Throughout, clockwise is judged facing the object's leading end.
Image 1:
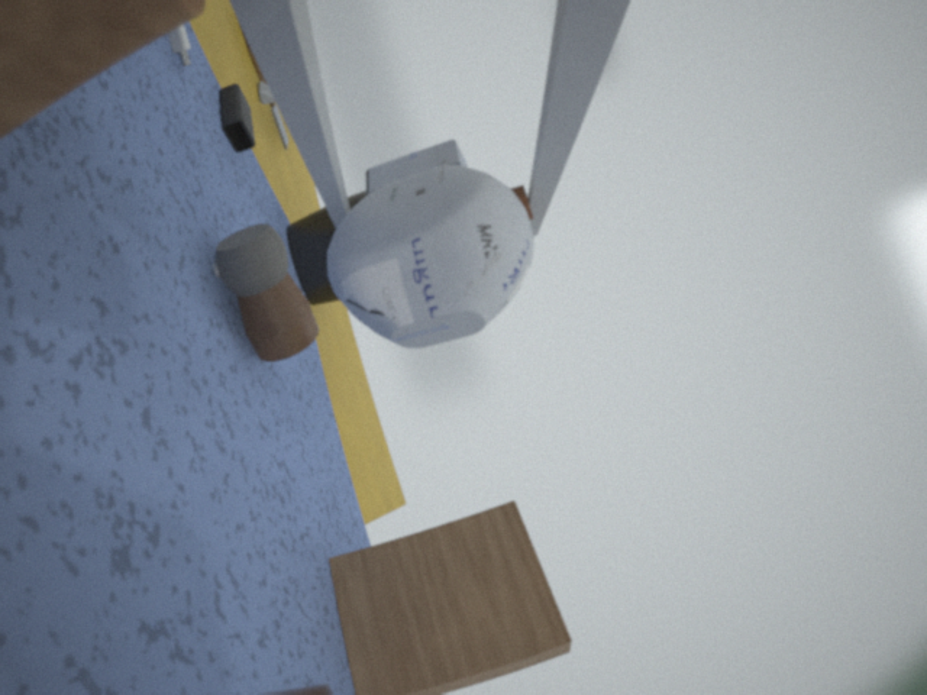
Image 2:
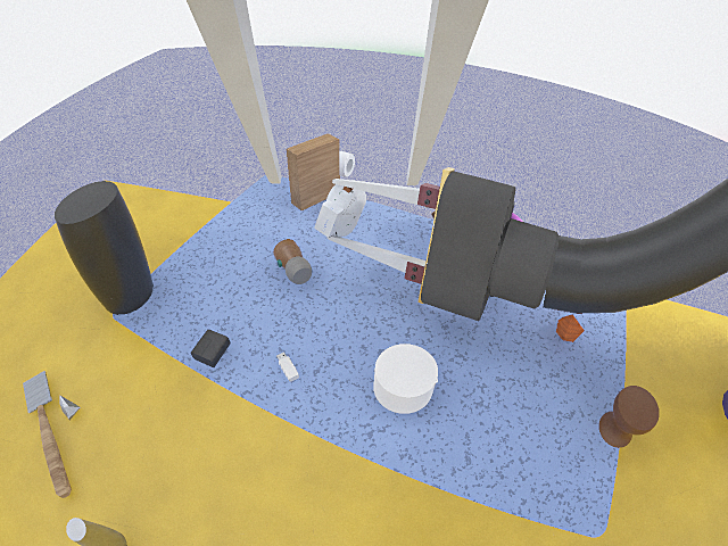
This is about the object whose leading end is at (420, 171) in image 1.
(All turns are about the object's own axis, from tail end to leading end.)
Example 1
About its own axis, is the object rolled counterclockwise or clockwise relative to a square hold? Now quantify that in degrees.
Clockwise, 19°
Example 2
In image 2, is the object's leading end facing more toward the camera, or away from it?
Toward
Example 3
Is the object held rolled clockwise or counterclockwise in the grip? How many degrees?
Clockwise, 19°
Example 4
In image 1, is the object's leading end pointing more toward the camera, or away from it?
Away
